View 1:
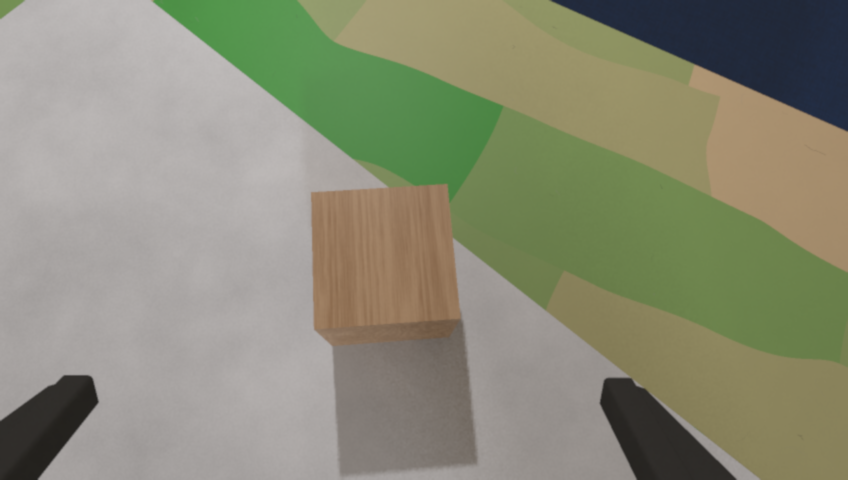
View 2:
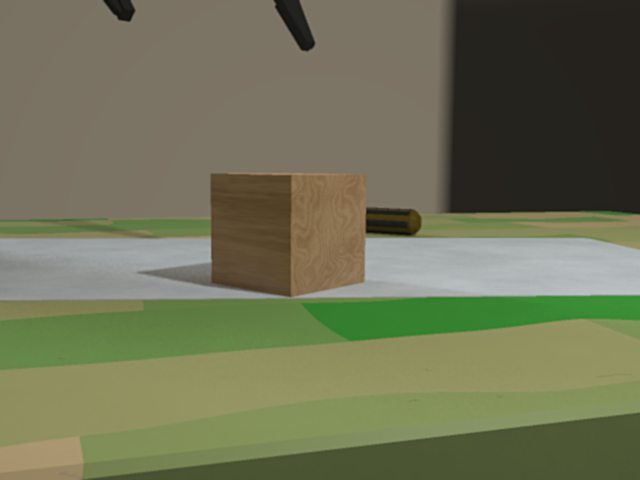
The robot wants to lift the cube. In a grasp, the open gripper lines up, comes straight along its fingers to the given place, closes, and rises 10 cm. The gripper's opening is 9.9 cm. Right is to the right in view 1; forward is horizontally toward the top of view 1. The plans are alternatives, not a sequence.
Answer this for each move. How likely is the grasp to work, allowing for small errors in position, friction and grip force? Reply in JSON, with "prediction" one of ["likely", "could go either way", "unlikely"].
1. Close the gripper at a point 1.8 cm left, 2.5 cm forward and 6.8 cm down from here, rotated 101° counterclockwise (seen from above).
{"prediction": "could go either way"}
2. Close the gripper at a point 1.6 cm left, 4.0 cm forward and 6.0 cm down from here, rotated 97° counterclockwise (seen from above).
{"prediction": "unlikely"}
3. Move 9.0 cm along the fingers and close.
{"prediction": "likely"}
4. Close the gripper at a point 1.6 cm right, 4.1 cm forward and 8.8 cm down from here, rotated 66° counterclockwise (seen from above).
{"prediction": "unlikely"}
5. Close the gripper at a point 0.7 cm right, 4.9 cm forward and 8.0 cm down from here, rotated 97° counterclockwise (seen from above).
{"prediction": "likely"}
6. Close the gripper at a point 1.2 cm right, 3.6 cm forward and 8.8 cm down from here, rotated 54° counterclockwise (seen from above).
{"prediction": "unlikely"}
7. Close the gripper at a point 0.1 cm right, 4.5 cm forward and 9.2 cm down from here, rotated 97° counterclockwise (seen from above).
{"prediction": "likely"}
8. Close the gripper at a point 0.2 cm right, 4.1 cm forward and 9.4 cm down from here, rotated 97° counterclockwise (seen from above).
{"prediction": "likely"}
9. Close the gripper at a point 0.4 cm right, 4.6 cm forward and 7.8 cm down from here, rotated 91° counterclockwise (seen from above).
{"prediction": "likely"}
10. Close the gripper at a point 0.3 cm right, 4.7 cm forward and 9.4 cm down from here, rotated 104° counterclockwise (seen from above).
{"prediction": "likely"}
